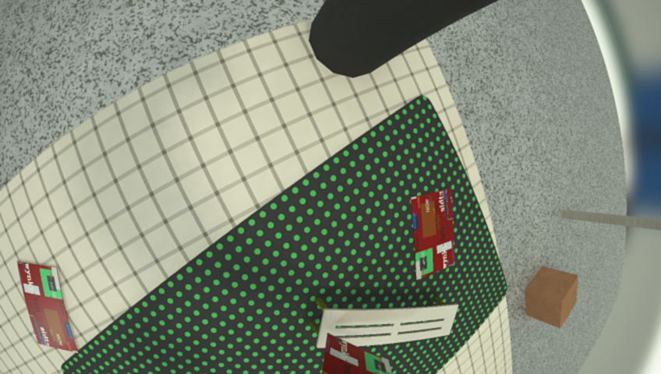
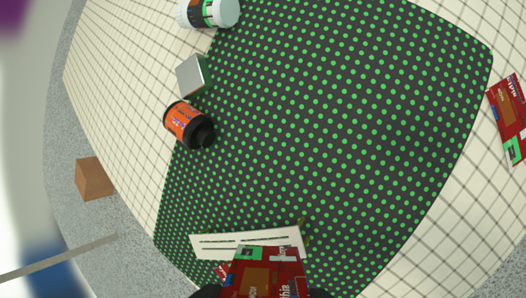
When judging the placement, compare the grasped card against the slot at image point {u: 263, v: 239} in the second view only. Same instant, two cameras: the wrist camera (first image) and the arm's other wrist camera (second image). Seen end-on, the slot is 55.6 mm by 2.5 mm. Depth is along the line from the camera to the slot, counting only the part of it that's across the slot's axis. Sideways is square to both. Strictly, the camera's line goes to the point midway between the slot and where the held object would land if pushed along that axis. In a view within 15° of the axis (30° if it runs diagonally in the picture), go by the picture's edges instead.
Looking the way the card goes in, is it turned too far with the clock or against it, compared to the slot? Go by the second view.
With it
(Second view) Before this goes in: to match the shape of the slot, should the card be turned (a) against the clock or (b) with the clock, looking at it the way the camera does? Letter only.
a
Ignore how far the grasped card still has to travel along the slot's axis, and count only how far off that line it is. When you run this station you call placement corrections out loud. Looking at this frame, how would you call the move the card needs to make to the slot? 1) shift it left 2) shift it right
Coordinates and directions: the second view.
1
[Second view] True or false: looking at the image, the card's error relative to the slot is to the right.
True
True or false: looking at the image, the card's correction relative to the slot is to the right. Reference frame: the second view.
False
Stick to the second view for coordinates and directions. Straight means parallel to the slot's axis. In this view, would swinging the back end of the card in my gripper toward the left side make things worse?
No
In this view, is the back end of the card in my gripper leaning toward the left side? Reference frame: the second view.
No
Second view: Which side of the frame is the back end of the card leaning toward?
Right
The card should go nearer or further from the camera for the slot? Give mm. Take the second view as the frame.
Further, 10.7 mm.
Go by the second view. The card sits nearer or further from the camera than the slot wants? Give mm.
Nearer, 10.7 mm.
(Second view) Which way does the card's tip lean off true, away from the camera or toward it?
Away
